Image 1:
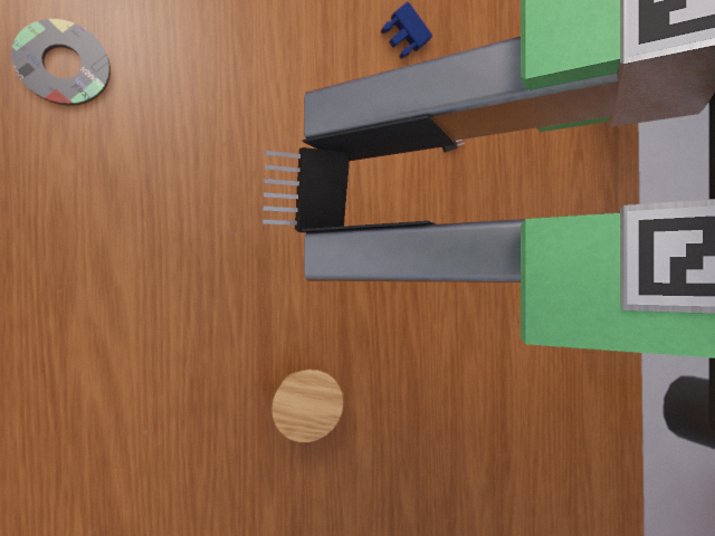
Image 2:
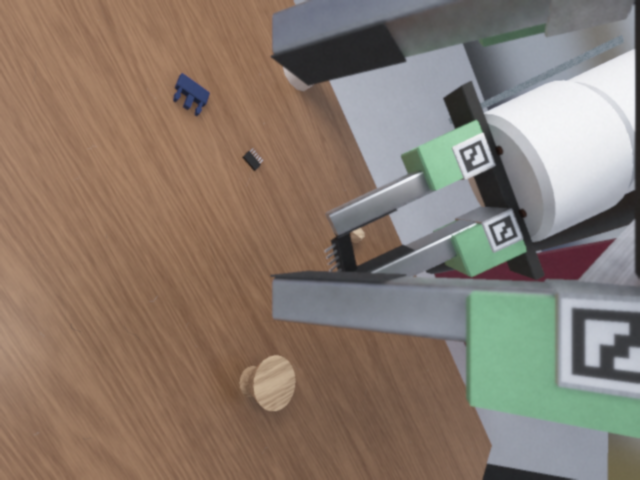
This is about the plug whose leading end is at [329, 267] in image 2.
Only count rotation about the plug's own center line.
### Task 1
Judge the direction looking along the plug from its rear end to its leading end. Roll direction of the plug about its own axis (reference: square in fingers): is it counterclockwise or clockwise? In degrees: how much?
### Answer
Counterclockwise, 14°
